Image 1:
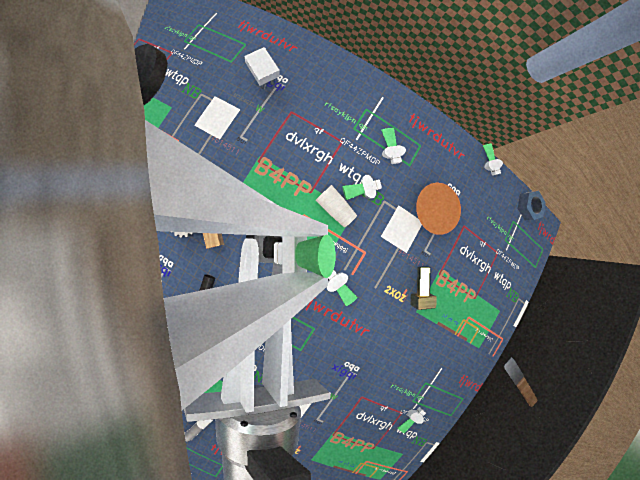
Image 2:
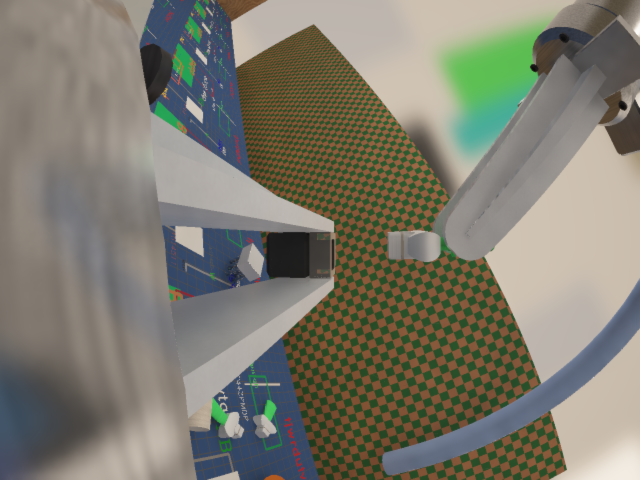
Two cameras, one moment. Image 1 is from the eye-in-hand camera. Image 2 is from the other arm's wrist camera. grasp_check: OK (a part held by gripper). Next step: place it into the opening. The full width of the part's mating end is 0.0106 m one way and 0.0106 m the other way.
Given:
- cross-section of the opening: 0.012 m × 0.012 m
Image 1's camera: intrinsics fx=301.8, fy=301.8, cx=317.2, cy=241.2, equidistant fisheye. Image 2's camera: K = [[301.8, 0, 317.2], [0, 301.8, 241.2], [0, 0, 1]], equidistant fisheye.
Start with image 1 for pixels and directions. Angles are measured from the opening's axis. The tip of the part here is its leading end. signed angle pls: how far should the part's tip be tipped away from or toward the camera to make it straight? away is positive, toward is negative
-2°
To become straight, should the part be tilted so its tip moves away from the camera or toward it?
It should be tilted so its tip moves toward the camera.
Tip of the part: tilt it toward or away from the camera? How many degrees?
Toward, 2°
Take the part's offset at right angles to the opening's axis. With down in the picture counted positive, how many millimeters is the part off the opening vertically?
3.0 mm
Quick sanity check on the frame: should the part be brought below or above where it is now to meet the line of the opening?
Above
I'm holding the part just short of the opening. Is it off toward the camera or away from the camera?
It's off toward the camera.
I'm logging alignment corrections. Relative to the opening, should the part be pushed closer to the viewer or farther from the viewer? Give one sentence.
It should be pushed farther from the viewer.
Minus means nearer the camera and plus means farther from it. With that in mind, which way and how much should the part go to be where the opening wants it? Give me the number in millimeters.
+3.9 mm
